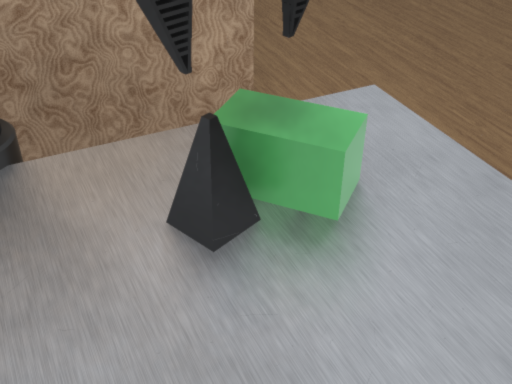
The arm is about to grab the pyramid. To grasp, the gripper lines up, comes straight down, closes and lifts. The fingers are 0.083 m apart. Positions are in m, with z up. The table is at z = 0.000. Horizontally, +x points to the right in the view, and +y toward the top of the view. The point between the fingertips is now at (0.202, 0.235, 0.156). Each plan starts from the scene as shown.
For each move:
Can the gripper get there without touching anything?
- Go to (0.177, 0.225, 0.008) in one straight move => No.
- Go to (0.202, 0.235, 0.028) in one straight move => No.
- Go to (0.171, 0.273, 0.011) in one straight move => No.
